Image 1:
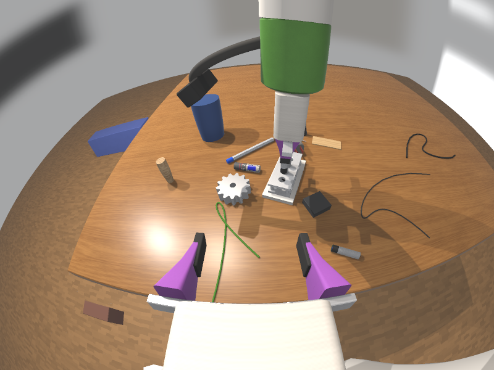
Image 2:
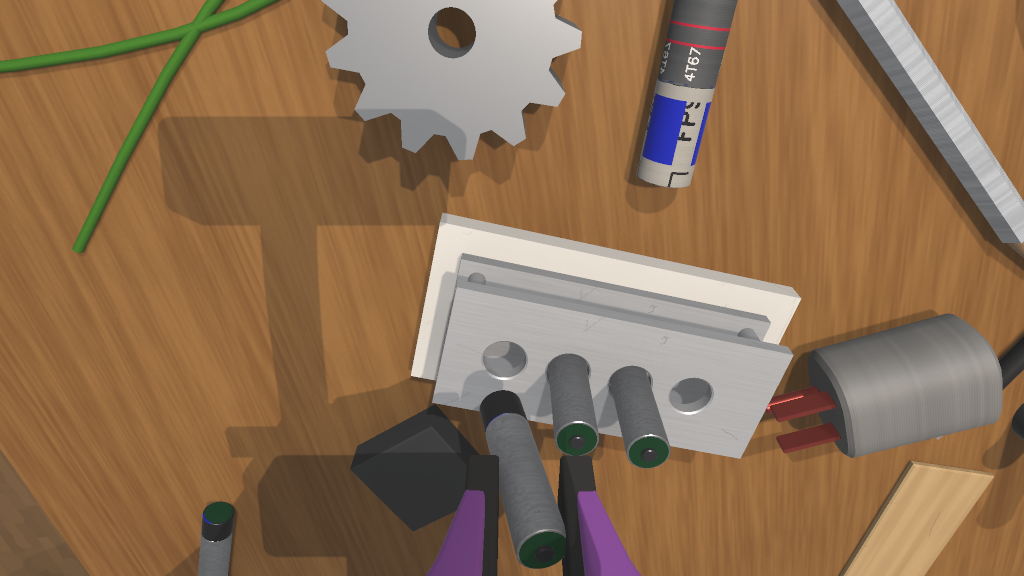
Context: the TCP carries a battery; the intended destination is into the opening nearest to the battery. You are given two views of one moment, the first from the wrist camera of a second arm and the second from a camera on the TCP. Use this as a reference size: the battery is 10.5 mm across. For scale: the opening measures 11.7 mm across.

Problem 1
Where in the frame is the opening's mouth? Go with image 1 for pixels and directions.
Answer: (282, 179)
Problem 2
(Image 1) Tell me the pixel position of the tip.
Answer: (283, 172)
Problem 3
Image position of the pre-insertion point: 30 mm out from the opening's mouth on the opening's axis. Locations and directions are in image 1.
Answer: (282, 165)
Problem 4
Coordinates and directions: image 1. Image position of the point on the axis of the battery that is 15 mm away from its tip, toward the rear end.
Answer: (284, 163)
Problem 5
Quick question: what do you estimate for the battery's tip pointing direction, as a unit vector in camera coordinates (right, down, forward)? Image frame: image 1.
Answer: [0.06, 0.80, 0.60]
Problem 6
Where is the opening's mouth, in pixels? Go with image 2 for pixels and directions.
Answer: (504, 360)
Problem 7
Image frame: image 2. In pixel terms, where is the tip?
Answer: (500, 406)
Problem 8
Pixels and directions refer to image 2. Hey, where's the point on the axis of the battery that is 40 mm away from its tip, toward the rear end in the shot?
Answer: (538, 534)
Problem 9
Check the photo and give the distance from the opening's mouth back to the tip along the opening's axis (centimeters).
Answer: 1.74 cm
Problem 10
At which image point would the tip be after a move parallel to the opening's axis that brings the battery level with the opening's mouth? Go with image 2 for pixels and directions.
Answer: (501, 366)
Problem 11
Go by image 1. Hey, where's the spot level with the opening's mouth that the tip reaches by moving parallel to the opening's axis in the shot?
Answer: (283, 179)
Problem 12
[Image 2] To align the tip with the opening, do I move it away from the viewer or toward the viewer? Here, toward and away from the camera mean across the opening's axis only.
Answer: toward
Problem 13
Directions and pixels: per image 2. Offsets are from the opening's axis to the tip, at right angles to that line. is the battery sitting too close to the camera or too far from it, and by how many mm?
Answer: too far from the camera, 1.9 mm
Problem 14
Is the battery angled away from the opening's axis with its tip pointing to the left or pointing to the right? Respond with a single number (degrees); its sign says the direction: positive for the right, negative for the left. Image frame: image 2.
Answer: -12
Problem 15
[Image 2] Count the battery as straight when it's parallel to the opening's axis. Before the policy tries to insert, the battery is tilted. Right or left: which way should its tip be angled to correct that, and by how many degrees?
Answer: Right, 12 degrees
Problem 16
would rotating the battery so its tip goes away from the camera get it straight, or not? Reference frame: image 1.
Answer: yes
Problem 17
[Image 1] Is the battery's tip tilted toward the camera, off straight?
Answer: Yes.
